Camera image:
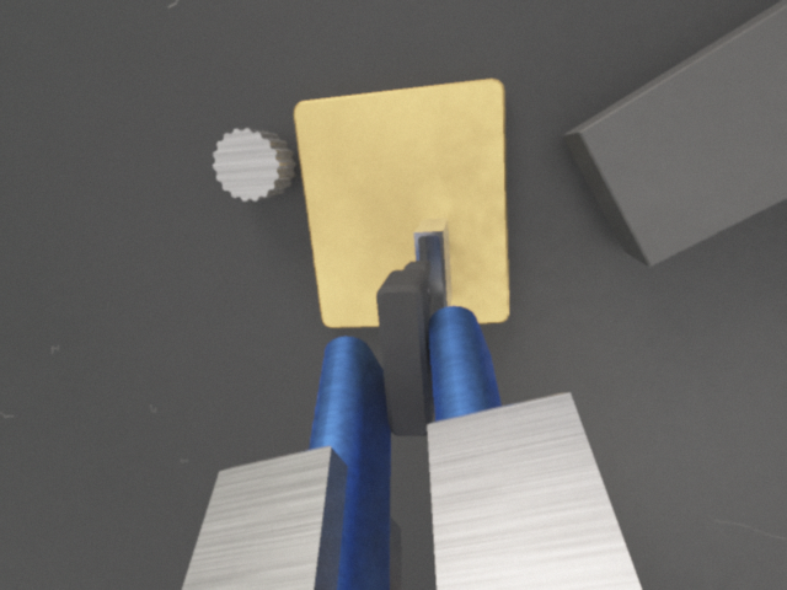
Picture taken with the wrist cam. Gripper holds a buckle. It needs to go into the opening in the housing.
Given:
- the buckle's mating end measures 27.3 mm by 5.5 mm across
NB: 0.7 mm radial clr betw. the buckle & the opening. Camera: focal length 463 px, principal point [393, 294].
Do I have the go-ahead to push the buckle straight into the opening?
Yes. It's lined up and straight, so push it straight in.
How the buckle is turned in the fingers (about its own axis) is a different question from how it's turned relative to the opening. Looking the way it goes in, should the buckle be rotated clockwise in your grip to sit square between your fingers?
No
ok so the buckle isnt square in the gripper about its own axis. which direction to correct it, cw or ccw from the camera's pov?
ccw
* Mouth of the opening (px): [431, 279]
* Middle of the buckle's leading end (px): [423, 305]
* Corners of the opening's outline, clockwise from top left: [417, 236], [439, 234], [444, 320], [424, 321]
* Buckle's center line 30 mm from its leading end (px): [409, 350]
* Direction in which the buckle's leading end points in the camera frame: [0.16, -0.28, 0.95]
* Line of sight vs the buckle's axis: 19°
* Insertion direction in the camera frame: [0.16, -0.28, 0.95]
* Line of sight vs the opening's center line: 15°
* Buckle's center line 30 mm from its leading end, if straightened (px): [409, 350]
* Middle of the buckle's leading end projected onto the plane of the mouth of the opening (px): [431, 278]
